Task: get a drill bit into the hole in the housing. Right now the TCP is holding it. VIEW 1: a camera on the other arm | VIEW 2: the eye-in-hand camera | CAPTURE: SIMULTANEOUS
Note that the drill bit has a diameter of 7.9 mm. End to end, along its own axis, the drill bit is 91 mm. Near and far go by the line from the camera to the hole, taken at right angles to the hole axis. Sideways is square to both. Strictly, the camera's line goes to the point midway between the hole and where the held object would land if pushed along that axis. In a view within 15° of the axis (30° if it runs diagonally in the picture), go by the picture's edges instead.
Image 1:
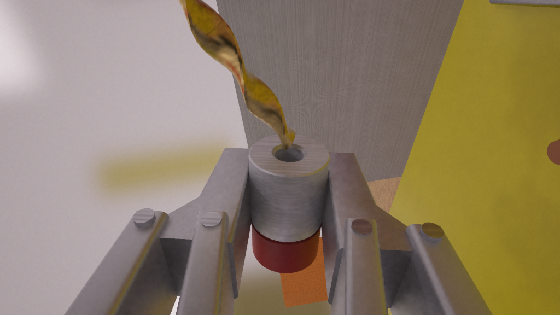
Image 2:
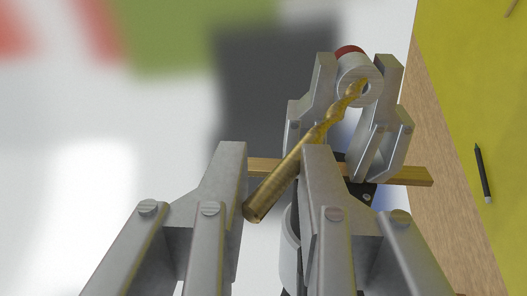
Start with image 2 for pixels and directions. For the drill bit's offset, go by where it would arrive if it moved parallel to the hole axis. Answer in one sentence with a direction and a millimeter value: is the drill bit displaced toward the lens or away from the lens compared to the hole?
It is displaced 3 mm toward the lens.

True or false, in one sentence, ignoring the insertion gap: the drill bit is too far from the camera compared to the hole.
False, it is not too far from the camera.

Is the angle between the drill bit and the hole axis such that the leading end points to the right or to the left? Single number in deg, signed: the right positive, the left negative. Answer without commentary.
31

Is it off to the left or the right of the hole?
right

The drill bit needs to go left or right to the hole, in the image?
Left
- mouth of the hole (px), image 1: (289, 152)
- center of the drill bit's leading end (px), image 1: (289, 140)
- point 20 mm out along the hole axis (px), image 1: (292, 83)
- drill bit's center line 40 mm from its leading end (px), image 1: (197, 12)
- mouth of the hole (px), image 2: (360, 87)
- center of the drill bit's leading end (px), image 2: (362, 83)
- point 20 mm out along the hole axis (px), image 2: (369, 104)
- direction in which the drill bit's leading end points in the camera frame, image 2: [0.58, -0.58, 0.57]
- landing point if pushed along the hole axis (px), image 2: (361, 81)
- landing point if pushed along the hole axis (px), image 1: (288, 146)
